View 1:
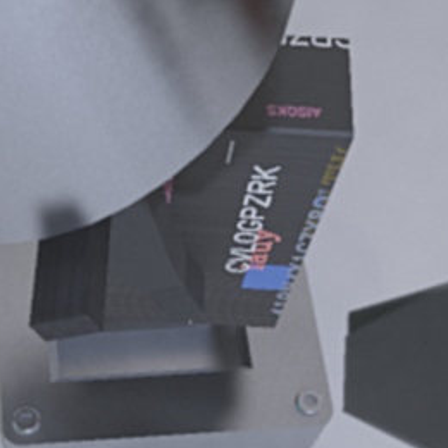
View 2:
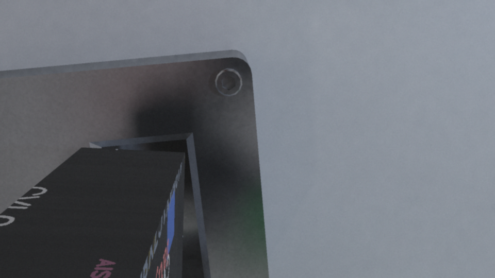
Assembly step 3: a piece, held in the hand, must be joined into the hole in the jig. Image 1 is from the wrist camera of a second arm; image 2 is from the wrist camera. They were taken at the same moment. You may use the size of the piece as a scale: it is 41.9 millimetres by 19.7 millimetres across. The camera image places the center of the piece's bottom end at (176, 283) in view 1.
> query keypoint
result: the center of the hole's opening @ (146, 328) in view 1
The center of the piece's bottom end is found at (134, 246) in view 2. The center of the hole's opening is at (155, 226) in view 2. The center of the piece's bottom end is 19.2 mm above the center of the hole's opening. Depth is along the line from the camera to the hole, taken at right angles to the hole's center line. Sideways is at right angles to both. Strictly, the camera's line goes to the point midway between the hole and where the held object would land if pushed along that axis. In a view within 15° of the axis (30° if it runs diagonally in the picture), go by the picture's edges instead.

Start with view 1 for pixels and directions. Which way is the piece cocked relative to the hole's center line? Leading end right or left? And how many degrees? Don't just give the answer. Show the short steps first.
Leading end at (176, 283)
30 mm back along its center line: (193, 197)
If it were straight, that would be at (193, 197)
The difference has a component of 0.0 px left
At about 5.41 px/mm, that's 0.0 / 5.41 = 0.0 mm
Its back end leans asin(0.0 / 30) = 0° that way
So: 0°
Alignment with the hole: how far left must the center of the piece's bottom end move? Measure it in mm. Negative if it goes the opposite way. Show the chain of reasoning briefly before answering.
Leading end at (176, 283), hole at (146, 328)
Gap along the axis ≈ 19.2 mm
Pushed straight in, it lands at (168, 326)
Its miss has a component of 21.0 px right
Scale that way ≈ 4.24 px/mm
Offset = 21.0 / 4.24 = 5.0 mm
So: 5.0
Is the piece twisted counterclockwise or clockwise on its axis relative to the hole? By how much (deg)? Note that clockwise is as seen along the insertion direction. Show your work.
Across its leading end, its midline runs from (82, 277) to (271, 289)
Matched to the hole, that would run from (82, 289) to (270, 277)
So it's rolled about 9° clockwise
So: clockwise, 9°
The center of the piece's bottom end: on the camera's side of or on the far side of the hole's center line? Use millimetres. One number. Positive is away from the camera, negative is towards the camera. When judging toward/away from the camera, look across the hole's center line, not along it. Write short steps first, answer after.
View 1: leading end at (176, 283), hole at (146, 328)
View 2: leading end at (134, 246), hole at (155, 226)
Let g be the gap along the axis, d the offset away from view 1's camera, and s the offset to the right in view 1
s ≈ 4.9 mm
In view 1 it looks 10.5 mm out along the axis: 0.49 g + 0.87 d - 0.02 s = 10.5
In view 2 it looks -2.4 mm across the axis (right is positive): -0.98 d - 0.21 s = -2.4
Solving: g = 19.1 mm, d = 1.4 mm
So: 1.4
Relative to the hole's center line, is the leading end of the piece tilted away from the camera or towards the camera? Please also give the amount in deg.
0°
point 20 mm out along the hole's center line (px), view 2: (138, 270)
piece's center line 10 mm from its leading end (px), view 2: (123, 273)
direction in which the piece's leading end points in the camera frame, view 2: [-0.03, -0.26, 0.96]
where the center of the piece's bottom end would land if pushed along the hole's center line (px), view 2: (151, 208)
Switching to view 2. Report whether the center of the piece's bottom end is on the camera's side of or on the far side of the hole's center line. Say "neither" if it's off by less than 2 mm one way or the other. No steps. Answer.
camera's side
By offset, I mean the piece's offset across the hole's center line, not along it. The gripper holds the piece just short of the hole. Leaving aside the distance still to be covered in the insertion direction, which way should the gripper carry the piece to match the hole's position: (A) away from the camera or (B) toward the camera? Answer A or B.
A
